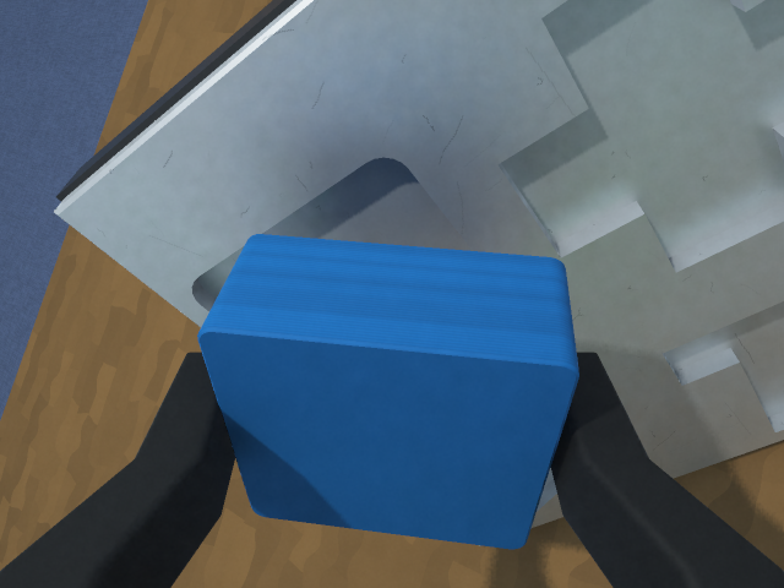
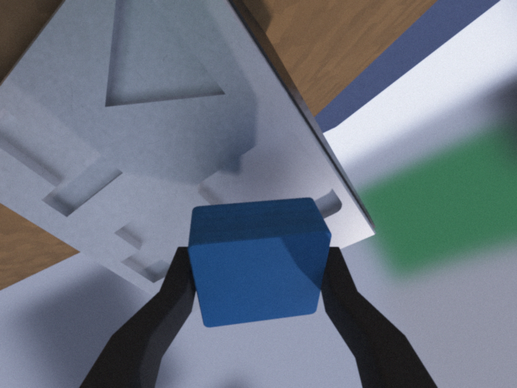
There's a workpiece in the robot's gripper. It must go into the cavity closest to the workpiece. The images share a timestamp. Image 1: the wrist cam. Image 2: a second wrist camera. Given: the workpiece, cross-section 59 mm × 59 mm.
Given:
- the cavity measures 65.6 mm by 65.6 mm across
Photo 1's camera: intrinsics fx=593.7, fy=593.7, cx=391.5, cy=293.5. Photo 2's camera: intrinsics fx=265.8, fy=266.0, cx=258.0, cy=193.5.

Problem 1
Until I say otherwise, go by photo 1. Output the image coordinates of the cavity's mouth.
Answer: (363, 309)
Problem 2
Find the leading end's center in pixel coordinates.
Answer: (400, 354)
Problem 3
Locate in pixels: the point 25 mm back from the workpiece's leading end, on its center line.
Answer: (384, 454)
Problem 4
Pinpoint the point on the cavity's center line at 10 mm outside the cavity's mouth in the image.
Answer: (361, 335)
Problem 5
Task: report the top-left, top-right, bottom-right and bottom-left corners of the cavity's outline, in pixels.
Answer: (180, 288), (390, 146), (533, 328), (344, 421)
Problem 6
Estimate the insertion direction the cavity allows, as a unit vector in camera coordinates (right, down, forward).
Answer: [-0.01, -0.64, 0.77]
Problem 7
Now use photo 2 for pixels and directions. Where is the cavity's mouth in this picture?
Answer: (271, 198)
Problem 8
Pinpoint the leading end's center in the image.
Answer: (254, 245)
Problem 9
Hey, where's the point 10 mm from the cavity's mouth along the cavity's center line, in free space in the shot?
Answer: (271, 208)
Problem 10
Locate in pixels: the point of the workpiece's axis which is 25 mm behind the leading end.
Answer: (261, 284)
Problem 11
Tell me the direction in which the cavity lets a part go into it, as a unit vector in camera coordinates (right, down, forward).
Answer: [0.01, -0.59, 0.81]
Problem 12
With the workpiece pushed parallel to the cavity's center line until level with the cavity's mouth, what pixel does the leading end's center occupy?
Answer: (255, 212)
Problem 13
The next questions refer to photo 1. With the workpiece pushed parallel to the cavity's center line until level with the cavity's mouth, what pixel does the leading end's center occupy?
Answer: (398, 275)
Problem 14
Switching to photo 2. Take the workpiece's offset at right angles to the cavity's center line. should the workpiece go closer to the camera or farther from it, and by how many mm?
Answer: closer to the camera, 11.0 mm
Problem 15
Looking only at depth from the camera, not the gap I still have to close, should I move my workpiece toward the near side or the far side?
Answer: Toward the near side.
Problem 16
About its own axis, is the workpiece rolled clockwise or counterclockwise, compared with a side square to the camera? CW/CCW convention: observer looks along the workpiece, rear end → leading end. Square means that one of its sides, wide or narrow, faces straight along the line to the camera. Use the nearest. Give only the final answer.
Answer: clockwise
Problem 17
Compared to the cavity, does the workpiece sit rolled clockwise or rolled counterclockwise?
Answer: clockwise
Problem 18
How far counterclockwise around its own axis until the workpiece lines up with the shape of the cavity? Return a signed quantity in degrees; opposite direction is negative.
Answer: 36
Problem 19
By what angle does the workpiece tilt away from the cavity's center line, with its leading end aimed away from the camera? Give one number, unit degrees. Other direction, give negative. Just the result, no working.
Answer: 2
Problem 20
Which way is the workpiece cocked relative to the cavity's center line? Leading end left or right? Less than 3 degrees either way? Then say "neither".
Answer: left
